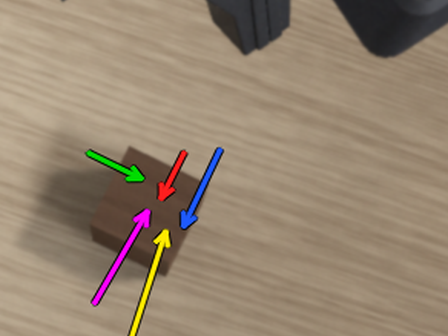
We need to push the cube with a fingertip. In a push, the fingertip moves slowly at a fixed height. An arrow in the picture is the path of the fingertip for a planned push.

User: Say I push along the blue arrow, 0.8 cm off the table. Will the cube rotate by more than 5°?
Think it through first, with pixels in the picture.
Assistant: The push goes from (219, 150) to (183, 226).
In the picture, it goes mostly down.
The center of mass is at (148, 213). Projected to the push's height, it's at (147, 219).
The push's line passes right of the center of mass.
Pushing down, right of the center of mass, turns it clockwise.
Answer: Yes
